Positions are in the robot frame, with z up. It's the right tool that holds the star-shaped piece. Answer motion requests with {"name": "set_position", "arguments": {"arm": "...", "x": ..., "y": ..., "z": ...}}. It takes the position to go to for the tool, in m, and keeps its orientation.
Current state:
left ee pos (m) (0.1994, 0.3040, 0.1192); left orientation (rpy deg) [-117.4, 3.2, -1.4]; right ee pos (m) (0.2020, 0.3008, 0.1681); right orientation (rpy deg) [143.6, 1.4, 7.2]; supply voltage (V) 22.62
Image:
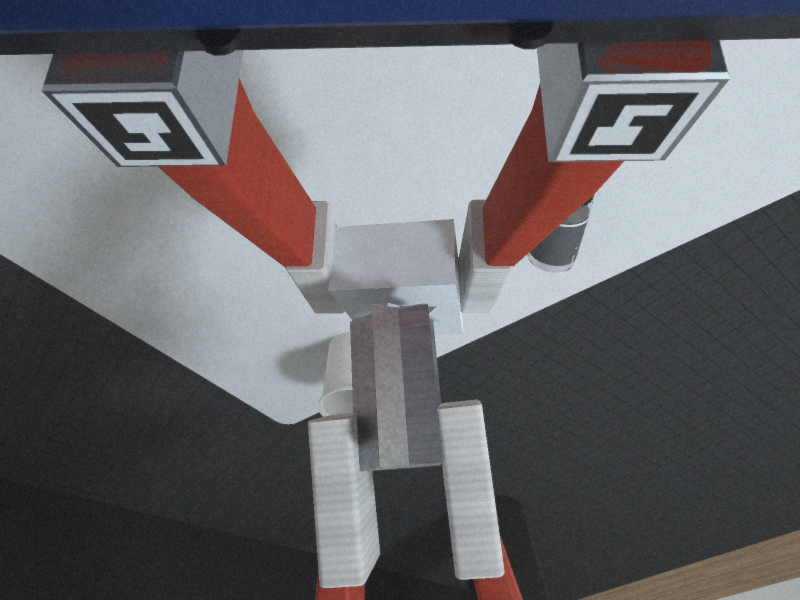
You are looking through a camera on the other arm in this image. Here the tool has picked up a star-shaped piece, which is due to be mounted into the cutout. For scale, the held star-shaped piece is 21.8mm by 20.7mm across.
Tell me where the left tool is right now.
(0.1994, 0.3040, 0.1192)
